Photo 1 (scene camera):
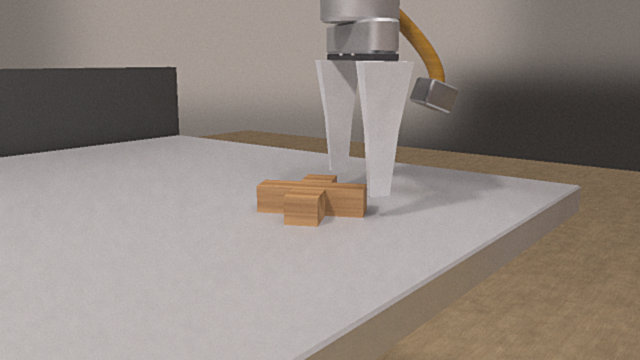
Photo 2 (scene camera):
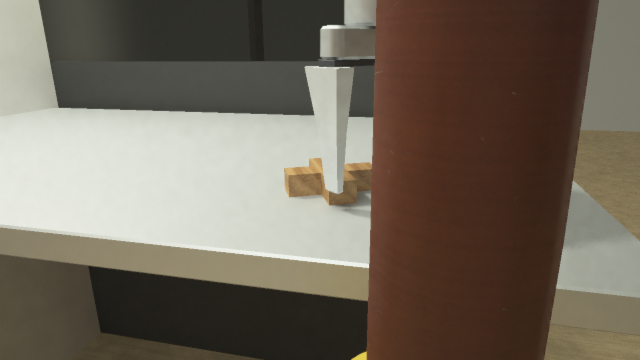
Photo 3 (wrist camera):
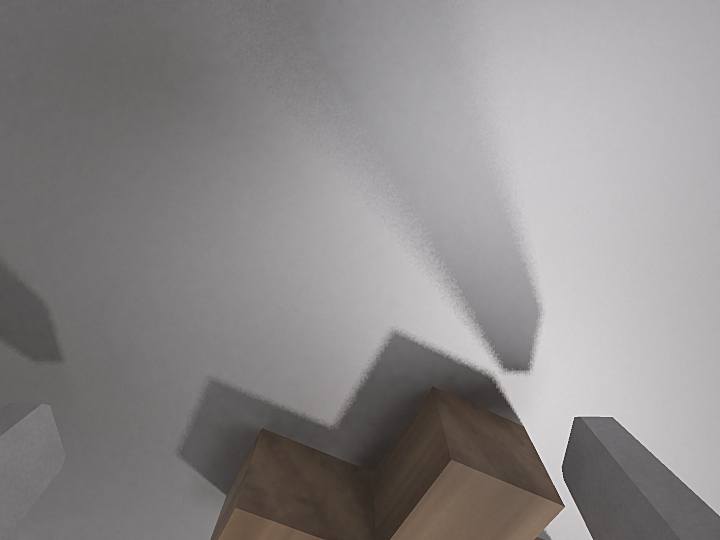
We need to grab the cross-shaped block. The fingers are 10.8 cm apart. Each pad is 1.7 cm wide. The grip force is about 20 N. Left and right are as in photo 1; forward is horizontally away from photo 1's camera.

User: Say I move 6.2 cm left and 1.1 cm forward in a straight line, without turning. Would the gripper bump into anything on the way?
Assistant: Yes.
